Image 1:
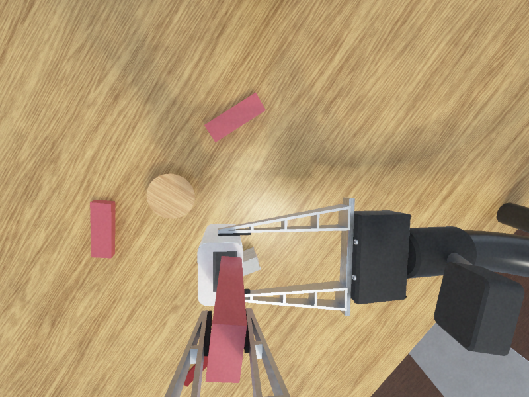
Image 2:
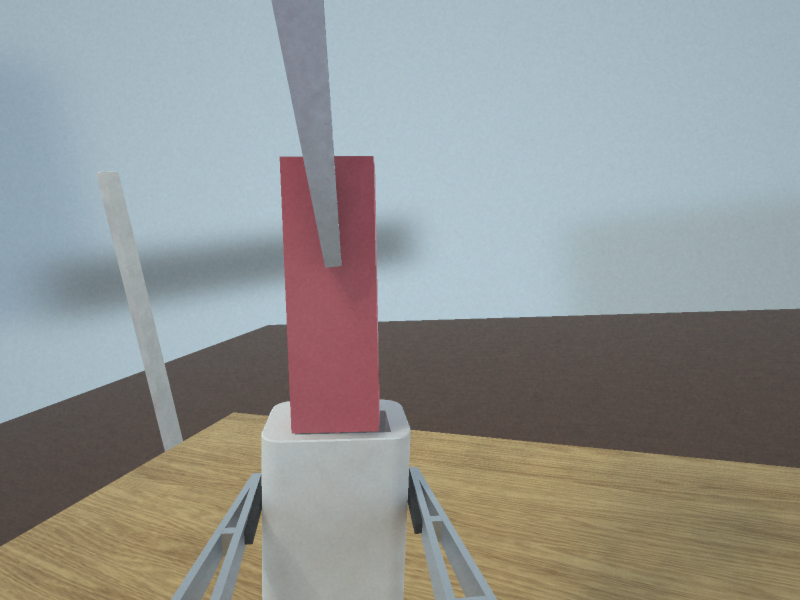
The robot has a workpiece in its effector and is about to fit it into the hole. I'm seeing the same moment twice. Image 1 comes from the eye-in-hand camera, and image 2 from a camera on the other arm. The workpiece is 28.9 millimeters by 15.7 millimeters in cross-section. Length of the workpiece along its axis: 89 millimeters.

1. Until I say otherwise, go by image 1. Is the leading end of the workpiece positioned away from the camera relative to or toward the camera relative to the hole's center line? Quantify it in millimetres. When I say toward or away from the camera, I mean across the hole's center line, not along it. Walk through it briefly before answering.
Image 1: tip at (229, 274), hole at (225, 271)
Image 2: tip at (338, 422), hole at (343, 421)
Let g be the gap along the axis, d the offset away from image 1's camera, and s the offset to the right in image 1
s ≈ 3.3 mm
In image 1 it looks 2.1 mm out along the axis: 0.34 g + 0.94 d - 0.02 s = 2.1
In image 2 it looks -0.4 mm out along the axis: 0.91 g - 0.01 d - 0.4 s = -0.4
Solving: g = 1.0 mm, d = 1.9 mm
Answer: away, 1.9 mm
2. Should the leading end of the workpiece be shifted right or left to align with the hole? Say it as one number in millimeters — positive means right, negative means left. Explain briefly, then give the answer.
Tip at (229, 274), hole at (225, 271)
Gap along the axis ≈ 1.0 mm
Pushed straight in, it lands at (229, 274)
Its miss has a component of 4.3 px right
Scale that way ≈ 1.29 px/mm
Offset = 4.3 / 1.29 = 3.3 mm
Answer: -3.3
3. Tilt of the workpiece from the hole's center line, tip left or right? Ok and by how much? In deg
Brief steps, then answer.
Tip at (229, 274)
50 mm back along its center line: (228, 308)
If it were straight, that would be at (230, 304)
The difference has a component of 2.2 px left
At about 1.69 px/mm, that's 2.2 / 1.69 = 1.3 mm
Its back end leans asin(1.3 / 50) = 1° that way, so its tip points right
Answer: right, 1°
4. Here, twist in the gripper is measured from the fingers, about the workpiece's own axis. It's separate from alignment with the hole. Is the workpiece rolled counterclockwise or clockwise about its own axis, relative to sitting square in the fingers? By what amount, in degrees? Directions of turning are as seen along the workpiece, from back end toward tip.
clockwise, 6°
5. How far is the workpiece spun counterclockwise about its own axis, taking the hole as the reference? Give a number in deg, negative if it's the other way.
-6
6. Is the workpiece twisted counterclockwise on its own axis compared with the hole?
no
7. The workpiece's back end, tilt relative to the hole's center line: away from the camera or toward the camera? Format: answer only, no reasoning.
away
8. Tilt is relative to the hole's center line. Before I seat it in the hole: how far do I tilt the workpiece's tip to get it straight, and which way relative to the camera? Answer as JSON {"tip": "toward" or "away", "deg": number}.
{"tip": "away", "deg": 3}
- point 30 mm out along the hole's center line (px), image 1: (224, 287)
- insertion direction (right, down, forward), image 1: [-0.14, -0.08, 0.99]
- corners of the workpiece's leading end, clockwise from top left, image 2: (301, 415), (379, 413), (378, 431), (291, 433)
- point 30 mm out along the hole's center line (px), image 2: (345, 339)
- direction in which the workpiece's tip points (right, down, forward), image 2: [0.01, 0.99, 0.11]
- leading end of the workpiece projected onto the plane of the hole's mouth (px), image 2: (338, 425)
